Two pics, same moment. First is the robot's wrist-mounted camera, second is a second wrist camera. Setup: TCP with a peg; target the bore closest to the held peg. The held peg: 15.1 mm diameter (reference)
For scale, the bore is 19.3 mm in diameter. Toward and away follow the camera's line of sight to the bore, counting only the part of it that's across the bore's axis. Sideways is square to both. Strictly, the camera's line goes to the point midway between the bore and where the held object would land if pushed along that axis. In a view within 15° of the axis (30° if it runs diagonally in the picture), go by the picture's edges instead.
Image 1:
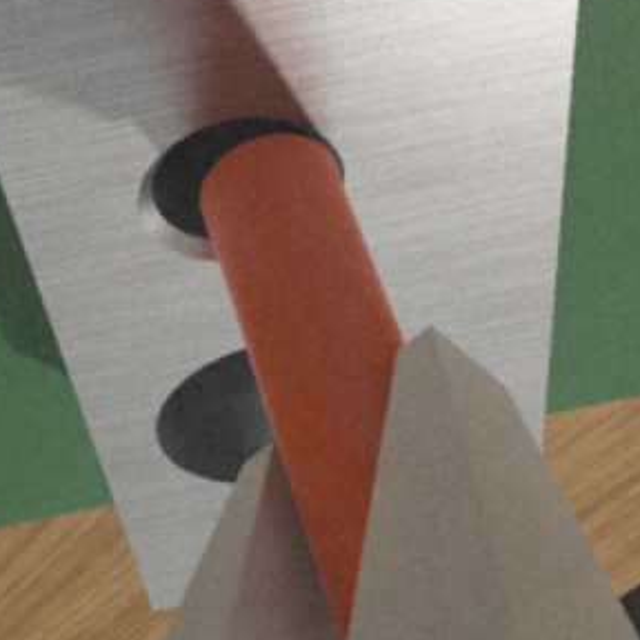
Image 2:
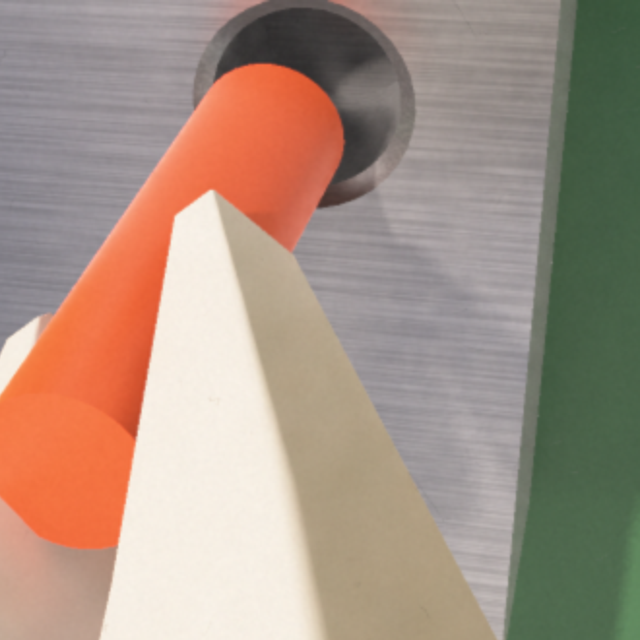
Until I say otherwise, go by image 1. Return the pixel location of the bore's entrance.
[242, 193]

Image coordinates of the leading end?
[269, 189]

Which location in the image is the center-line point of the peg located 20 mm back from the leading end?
[318, 327]

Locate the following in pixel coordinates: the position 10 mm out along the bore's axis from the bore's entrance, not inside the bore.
[258, 265]

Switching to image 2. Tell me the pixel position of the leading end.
[270, 133]

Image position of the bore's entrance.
[302, 106]

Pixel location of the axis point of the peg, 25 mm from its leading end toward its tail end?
[194, 259]

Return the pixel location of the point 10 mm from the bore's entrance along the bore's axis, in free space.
[282, 146]

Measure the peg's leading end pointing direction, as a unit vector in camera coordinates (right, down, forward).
[0.35, -0.58, 0.73]

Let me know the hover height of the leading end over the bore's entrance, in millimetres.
2.1

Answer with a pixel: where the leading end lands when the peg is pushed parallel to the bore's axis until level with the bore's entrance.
[275, 124]

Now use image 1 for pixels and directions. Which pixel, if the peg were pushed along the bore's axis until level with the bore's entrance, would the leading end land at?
[265, 174]

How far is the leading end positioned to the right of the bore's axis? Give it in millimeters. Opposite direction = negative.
2.9

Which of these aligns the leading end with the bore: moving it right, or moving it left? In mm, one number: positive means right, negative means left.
-2.9

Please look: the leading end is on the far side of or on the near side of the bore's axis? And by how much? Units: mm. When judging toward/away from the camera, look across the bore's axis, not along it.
2.1 mm to the near side

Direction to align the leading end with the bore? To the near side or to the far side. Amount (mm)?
2.1 mm to the far side

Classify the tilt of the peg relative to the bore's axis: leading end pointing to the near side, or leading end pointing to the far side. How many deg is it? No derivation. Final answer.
4 degrees to the far side

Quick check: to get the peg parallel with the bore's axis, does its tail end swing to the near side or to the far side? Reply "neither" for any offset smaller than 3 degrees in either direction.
far side

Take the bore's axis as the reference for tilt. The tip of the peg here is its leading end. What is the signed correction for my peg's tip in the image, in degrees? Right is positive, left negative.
5°

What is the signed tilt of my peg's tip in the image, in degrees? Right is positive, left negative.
-5°
